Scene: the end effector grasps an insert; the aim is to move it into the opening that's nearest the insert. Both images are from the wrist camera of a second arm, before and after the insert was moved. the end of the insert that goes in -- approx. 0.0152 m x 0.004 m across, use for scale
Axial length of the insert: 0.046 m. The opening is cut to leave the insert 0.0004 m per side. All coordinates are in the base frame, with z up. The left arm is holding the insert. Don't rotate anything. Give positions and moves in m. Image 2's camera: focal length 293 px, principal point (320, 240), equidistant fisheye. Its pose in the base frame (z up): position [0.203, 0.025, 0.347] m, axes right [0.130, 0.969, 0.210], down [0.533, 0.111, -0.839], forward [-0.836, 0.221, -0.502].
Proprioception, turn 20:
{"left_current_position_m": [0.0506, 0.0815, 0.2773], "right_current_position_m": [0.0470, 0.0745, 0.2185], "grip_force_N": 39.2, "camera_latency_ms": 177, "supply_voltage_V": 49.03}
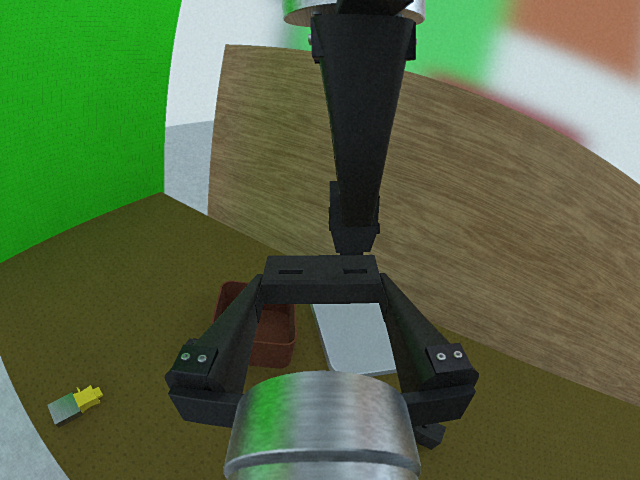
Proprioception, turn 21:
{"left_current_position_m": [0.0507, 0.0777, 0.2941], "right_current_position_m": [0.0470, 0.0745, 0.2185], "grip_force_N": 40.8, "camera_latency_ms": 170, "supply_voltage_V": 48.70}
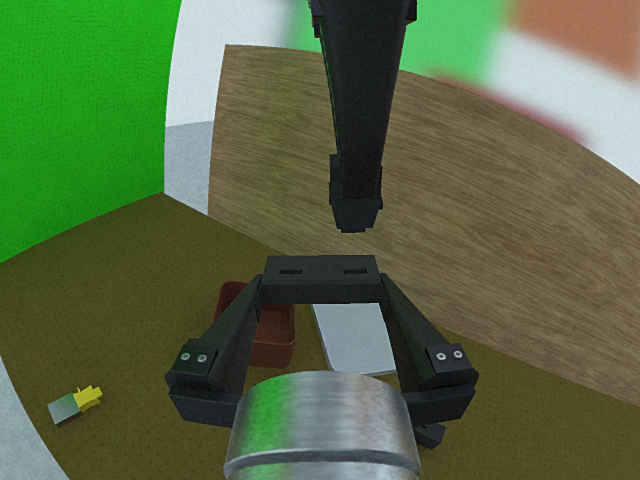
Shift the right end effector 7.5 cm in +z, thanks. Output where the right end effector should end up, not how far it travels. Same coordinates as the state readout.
[0.0470, 0.0745, 0.2935]
